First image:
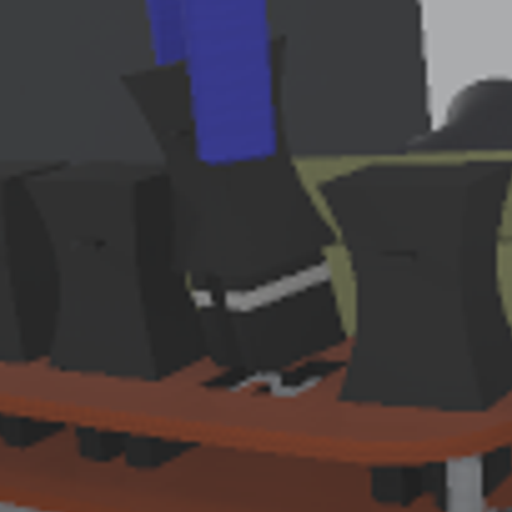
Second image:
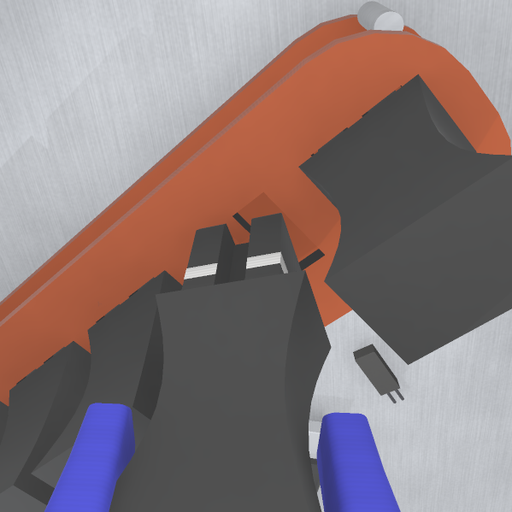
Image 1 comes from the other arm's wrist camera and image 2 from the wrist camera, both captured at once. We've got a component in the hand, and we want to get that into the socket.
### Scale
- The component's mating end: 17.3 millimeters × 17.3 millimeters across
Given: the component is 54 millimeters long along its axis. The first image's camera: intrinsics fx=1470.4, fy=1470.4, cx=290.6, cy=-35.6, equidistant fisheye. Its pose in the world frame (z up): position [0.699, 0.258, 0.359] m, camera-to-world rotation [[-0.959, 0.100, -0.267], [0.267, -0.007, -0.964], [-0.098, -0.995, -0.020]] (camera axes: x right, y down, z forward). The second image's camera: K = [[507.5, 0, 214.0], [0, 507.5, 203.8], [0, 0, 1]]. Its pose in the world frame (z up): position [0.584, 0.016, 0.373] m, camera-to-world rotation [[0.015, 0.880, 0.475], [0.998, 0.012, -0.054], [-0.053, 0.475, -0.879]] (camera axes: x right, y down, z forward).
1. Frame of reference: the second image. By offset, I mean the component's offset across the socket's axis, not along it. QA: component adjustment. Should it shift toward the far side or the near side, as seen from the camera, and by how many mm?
Far side, 1.8 mm
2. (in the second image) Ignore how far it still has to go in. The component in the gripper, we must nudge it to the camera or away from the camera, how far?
Away from the camera, 1.8 mm.
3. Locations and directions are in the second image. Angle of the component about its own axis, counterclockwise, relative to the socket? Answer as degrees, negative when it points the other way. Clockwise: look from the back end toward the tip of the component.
-24.2
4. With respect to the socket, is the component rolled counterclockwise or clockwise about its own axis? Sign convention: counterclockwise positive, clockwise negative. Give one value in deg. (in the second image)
-24.2
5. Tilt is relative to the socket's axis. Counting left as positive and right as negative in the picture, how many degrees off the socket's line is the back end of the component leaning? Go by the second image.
4.7°
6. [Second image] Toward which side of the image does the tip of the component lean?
Right
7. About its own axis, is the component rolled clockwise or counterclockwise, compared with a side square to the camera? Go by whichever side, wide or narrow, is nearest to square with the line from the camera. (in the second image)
counterclockwise
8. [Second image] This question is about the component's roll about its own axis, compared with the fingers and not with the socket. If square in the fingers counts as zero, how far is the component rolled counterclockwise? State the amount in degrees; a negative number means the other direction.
19.7
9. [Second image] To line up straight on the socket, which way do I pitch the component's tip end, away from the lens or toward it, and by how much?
Away from the lens, 7.9°
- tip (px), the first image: [280, 355]
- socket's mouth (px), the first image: [274, 374]
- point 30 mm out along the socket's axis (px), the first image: [256, 205]
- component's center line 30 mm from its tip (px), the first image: [235, 190]
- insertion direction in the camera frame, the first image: [0.10, 0.99, 0.02]
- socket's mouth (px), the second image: [258, 251]
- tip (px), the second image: [251, 252]
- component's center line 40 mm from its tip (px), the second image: [231, 444]
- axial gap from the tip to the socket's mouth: 2.9 mm
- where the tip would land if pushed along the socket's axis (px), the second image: [251, 244]
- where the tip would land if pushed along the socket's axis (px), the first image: [281, 370]
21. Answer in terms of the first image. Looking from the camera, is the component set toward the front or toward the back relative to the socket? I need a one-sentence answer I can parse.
It is set toward the back.
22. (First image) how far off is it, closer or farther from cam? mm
farther, 1.8 mm
